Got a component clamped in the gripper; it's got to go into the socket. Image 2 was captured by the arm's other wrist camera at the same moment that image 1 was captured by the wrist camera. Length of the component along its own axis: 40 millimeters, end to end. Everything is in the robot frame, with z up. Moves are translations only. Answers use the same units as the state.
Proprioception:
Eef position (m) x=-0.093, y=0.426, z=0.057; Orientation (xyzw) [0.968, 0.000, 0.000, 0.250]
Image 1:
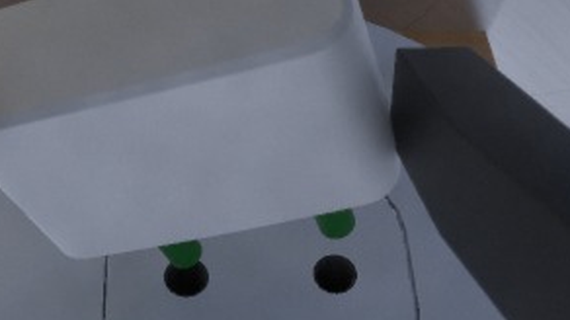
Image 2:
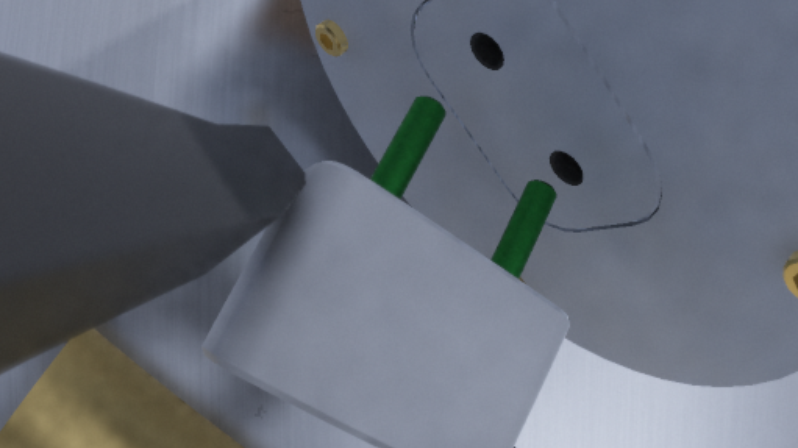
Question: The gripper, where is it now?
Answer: x=-0.093, y=0.426, z=0.057
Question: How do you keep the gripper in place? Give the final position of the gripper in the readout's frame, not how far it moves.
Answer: x=-0.093, y=0.426, z=0.057
